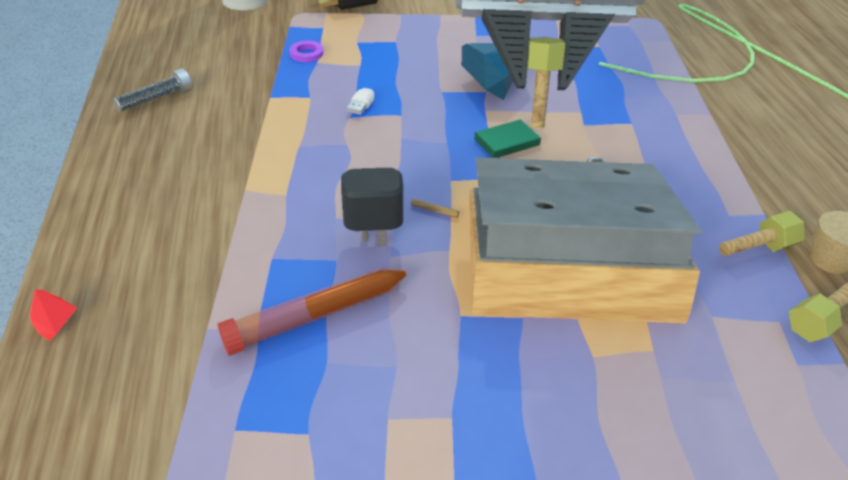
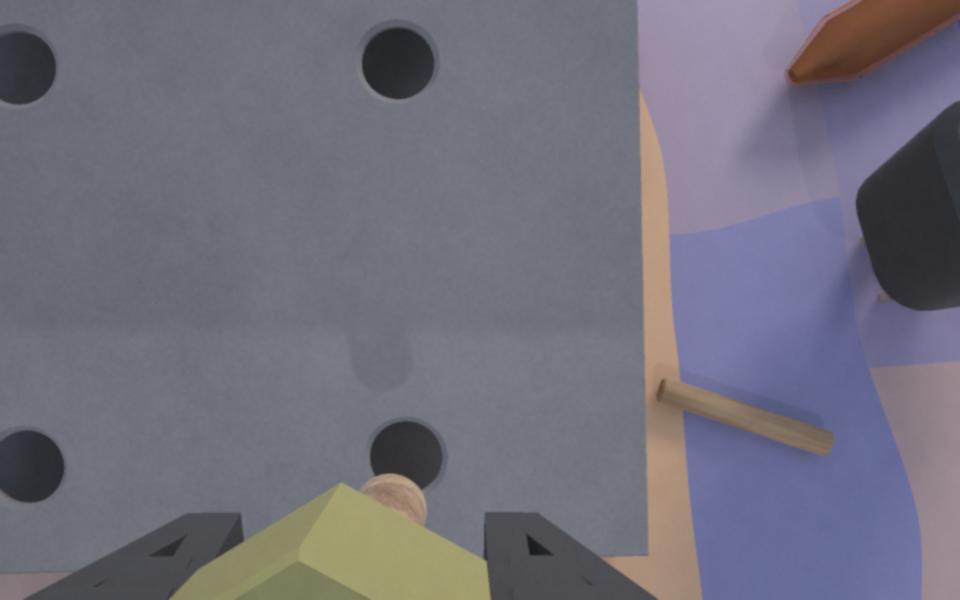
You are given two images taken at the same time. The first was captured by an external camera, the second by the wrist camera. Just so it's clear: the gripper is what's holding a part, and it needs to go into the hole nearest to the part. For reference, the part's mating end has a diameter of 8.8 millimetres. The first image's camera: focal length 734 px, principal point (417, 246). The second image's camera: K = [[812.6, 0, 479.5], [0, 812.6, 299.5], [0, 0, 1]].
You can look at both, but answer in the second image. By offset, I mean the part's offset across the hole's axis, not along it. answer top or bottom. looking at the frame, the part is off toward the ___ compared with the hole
bottom
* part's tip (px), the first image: (537, 126)
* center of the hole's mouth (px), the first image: (533, 167)
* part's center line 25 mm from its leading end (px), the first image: (541, 88)
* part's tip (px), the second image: (389, 510)
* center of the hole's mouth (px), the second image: (405, 458)
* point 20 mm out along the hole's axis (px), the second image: (395, 488)
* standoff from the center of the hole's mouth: 0.028 m
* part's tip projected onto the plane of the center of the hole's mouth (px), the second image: (405, 464)
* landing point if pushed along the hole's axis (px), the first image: (533, 167)
